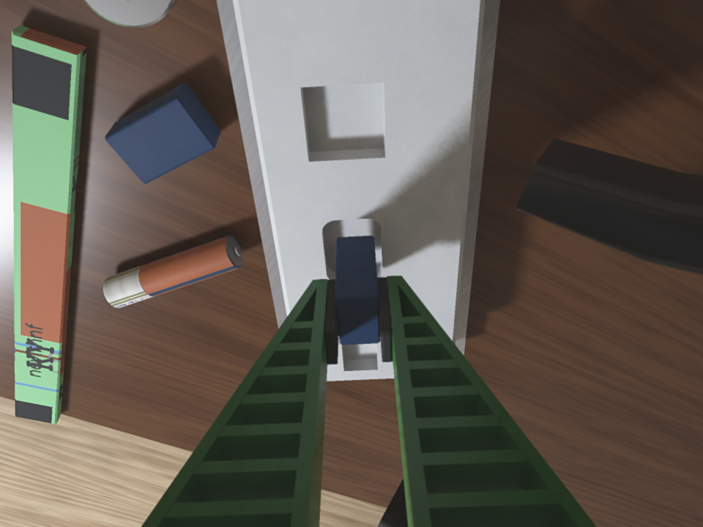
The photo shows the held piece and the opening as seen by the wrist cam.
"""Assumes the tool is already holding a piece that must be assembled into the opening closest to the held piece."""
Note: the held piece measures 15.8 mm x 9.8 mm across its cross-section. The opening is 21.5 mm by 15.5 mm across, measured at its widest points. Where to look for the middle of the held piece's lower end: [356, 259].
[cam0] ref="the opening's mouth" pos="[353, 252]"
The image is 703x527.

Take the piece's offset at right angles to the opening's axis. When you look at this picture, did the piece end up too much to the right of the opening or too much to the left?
right

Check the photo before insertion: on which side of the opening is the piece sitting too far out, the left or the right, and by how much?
The right, 0.9 mm

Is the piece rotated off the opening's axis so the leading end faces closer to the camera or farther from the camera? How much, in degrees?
0°

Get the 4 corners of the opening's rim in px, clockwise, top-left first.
[320, 221], [381, 217], [382, 281], [327, 284]

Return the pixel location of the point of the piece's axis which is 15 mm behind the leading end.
[357, 297]

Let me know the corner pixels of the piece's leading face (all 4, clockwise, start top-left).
[337, 237], [372, 235], [374, 279], [341, 281]

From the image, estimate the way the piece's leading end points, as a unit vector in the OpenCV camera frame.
[-0.01, -0.63, 0.78]

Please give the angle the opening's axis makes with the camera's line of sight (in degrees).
38

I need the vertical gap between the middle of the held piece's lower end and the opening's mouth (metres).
0.0030

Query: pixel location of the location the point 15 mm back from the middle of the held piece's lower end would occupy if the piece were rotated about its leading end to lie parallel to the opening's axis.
[357, 297]

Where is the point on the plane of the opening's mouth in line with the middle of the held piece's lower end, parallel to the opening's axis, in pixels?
[356, 252]

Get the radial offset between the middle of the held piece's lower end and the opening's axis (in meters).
0.0009

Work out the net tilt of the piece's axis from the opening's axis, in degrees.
0
